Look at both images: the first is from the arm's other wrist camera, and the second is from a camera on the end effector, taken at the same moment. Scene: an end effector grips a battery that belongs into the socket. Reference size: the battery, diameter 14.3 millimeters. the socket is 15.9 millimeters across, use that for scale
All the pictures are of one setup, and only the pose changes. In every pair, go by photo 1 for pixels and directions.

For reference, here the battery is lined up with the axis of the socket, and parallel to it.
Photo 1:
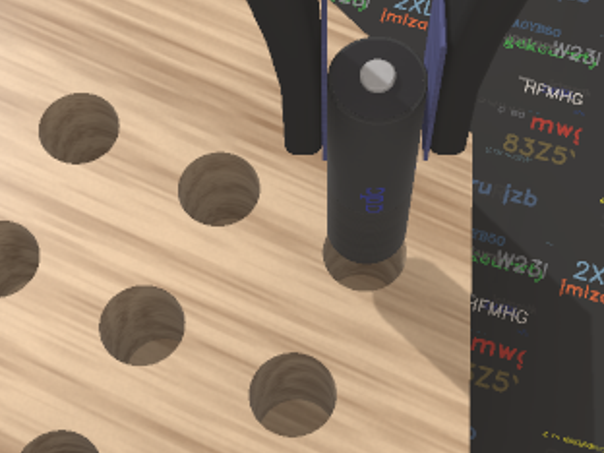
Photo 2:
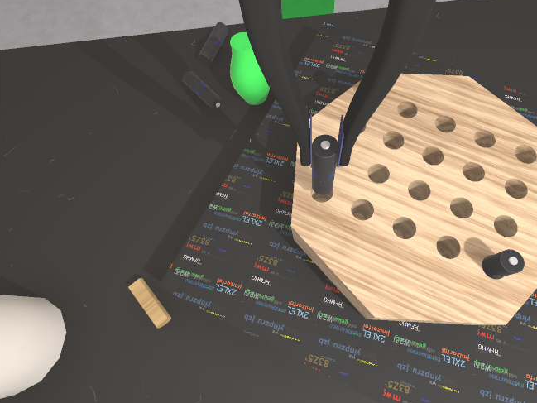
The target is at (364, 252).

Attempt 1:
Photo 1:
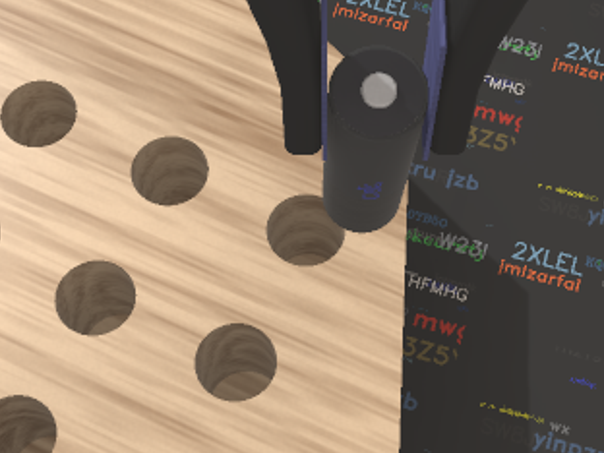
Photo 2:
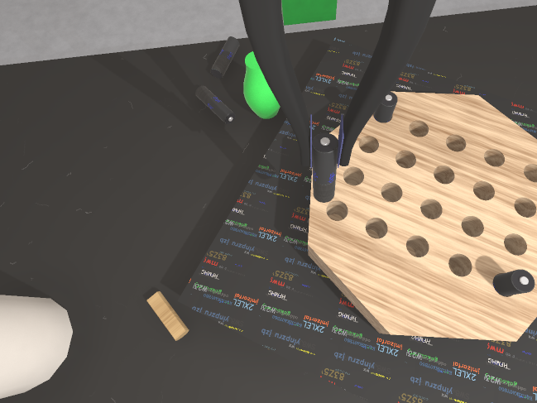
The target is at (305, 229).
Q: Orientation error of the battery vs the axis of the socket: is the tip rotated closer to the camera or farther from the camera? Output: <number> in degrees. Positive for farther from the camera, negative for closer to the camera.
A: 10

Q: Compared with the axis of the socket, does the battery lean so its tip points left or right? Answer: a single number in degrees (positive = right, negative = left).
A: -1

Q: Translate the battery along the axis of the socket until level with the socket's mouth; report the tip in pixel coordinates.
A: (358, 246)

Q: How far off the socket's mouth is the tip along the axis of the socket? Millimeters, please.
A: 23 mm

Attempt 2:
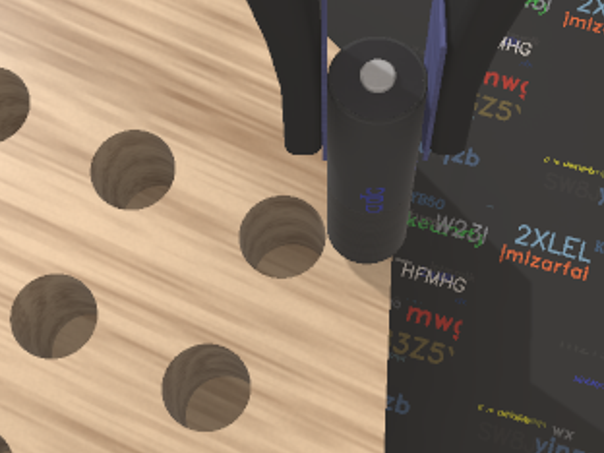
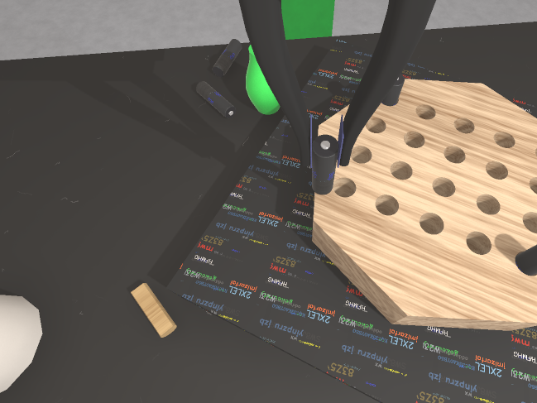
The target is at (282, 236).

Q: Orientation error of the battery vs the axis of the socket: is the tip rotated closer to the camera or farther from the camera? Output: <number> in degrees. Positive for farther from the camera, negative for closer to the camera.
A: -6

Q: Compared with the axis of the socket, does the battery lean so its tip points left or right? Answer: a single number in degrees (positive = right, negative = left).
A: -2

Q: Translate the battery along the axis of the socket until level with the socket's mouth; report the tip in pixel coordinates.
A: (366, 233)

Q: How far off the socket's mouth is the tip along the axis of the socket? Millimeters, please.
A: 3 mm
